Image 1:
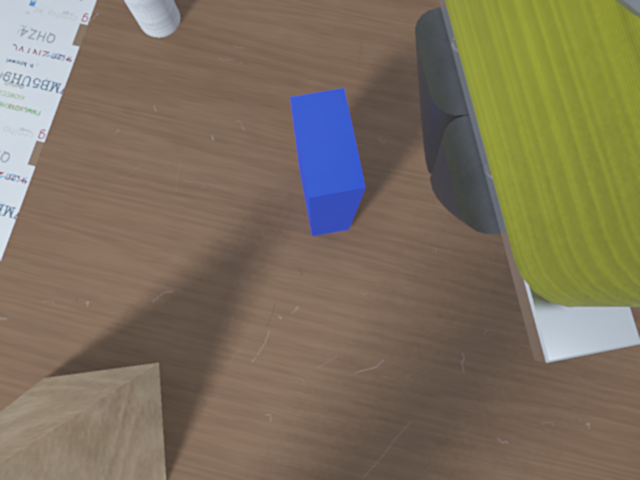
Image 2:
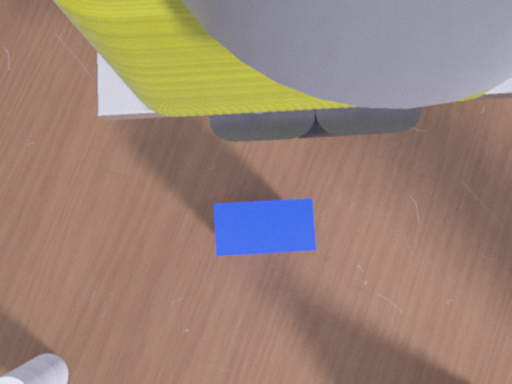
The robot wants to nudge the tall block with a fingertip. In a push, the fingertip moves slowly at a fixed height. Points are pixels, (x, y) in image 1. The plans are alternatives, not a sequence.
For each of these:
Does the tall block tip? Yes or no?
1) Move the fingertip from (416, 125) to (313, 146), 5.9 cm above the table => Yes
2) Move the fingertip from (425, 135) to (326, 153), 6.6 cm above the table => Yes
